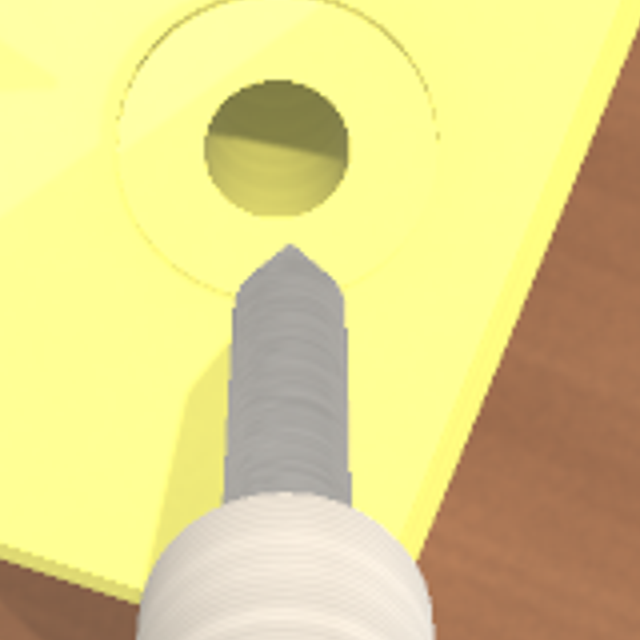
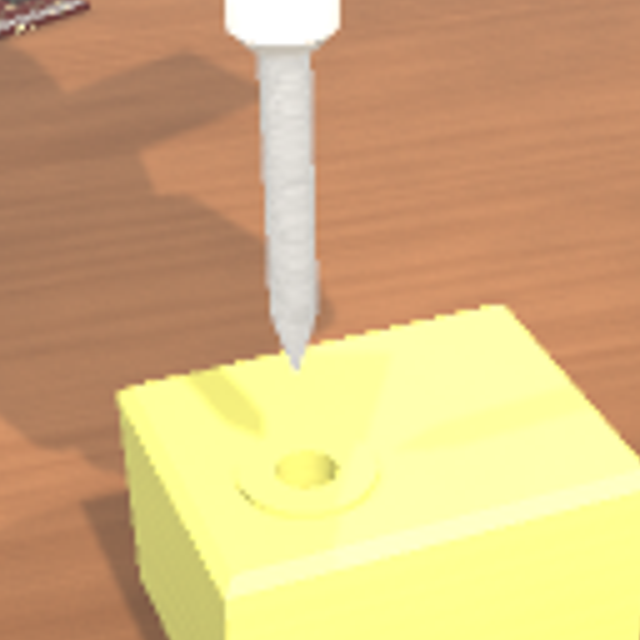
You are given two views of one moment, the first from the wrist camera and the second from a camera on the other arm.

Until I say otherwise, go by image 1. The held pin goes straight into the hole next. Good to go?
Yes. It's lined up and straight, so push it straight in.
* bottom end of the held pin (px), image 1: (290, 251)
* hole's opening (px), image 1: (277, 149)
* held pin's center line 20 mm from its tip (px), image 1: (288, 427)
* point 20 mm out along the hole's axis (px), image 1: (277, 297)
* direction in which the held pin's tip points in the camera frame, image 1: [0.02, -0.29, 0.96]
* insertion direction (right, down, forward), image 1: [0.01, -0.29, 0.96]
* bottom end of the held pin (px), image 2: (295, 371)
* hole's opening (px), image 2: (306, 469)
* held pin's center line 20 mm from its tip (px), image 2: (289, 200)
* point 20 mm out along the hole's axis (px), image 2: (300, 315)
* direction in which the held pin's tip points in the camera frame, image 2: [0.01, 0.74, 0.68]
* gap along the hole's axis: 13.1 mm
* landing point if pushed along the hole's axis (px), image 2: (300, 469)
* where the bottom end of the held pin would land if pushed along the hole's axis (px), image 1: (289, 158)

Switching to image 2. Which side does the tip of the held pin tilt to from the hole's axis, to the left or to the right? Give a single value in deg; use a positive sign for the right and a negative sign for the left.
0

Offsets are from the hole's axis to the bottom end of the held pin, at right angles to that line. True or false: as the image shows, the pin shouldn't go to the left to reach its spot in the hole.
True

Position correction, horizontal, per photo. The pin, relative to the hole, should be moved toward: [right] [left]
Right
